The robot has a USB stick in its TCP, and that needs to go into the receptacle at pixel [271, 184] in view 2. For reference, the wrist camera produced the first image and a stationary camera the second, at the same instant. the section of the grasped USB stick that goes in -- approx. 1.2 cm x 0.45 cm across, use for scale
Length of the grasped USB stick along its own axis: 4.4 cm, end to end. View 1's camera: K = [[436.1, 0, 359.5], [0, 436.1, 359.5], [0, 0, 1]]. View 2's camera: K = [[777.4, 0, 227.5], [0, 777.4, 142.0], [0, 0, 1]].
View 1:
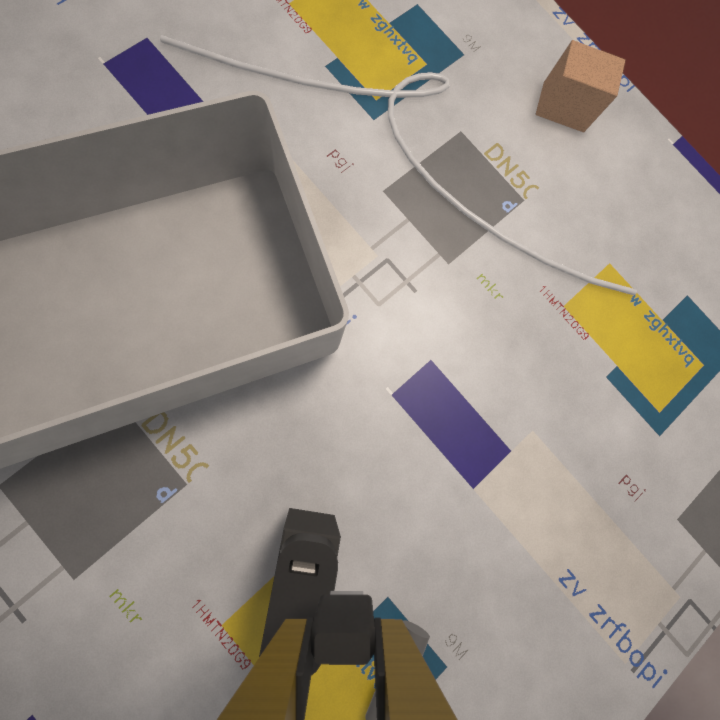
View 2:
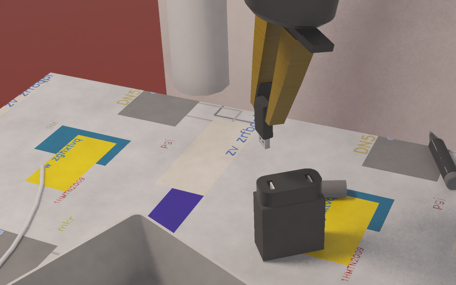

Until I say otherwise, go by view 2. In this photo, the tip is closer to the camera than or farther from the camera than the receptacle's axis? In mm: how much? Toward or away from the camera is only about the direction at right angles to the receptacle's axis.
farther, 15.1 mm

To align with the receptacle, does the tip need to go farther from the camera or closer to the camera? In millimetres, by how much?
closer, 15.1 mm
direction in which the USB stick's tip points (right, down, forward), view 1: [0.00, 0.22, 0.97]

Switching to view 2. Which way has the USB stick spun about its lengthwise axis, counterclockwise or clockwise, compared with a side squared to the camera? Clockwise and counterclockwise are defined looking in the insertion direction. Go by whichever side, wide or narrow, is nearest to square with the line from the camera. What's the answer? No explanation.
counterclockwise
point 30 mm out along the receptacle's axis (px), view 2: (270, 153)

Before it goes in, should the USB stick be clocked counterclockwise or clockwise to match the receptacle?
clockwise
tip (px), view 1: (346, 597)
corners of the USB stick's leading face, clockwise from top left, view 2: (258, 141), (263, 139), (270, 148), (265, 149)
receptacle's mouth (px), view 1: (303, 568)
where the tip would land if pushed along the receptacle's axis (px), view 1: (341, 571)

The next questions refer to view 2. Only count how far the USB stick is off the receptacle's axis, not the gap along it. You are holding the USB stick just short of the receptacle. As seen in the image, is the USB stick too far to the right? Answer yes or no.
No
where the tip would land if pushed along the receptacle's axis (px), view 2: (264, 174)

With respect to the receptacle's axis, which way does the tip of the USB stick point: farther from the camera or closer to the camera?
farther

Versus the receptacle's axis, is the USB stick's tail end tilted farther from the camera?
no
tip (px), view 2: (264, 144)
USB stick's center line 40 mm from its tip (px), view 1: (342, 643)
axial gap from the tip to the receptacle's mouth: 29.2 mm
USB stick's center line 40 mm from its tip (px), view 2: (263, 105)
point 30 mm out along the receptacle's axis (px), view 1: (302, 594)

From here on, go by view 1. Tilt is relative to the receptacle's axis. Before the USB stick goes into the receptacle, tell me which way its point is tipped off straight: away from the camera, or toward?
Away

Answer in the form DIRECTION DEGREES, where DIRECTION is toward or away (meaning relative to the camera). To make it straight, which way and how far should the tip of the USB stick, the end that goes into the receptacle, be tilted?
toward 4
